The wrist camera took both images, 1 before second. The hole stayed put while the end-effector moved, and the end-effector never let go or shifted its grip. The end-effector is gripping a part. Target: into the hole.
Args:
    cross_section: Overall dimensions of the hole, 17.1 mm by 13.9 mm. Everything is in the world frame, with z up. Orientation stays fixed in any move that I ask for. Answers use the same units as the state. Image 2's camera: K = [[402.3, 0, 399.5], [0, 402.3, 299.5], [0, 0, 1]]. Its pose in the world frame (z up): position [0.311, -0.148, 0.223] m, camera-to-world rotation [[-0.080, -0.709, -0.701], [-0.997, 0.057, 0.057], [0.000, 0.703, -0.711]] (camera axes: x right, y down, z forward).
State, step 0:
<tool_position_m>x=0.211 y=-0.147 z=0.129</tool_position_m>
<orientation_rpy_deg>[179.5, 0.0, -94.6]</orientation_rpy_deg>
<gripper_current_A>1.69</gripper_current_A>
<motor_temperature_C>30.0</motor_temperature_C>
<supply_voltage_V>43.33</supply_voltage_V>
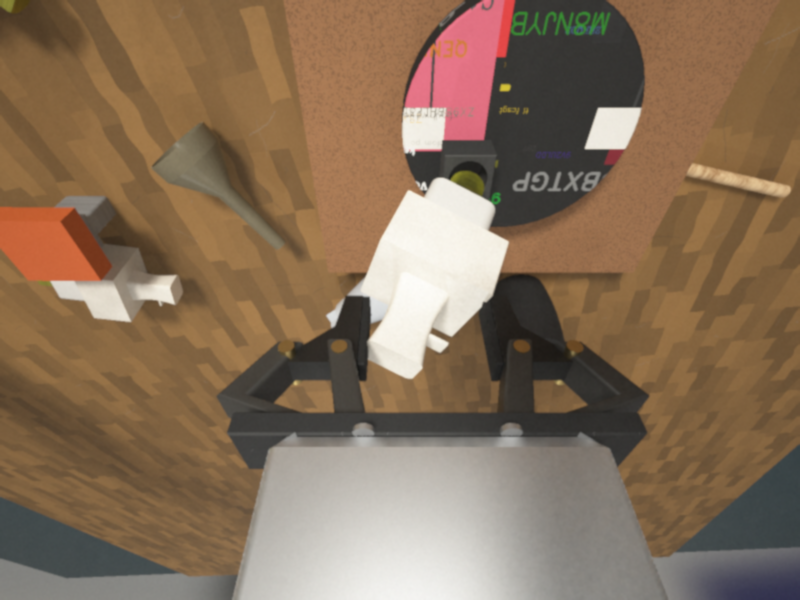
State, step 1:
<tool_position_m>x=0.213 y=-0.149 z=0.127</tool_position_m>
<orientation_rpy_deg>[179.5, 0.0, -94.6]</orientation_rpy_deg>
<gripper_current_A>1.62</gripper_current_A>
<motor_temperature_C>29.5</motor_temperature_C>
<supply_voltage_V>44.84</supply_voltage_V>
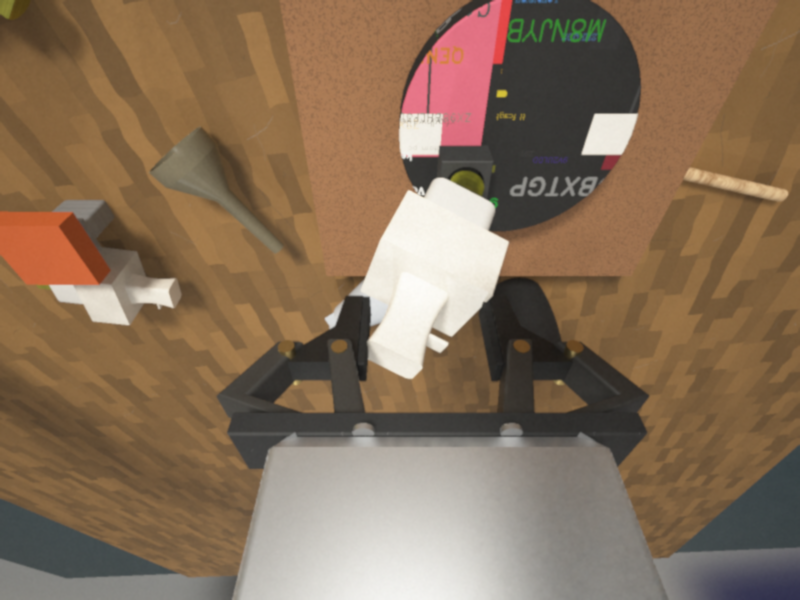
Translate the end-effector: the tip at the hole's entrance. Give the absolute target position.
x=0.211 y=-0.148 z=0.124
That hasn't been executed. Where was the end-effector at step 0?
x=0.211 y=-0.147 z=0.129
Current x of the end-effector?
0.213
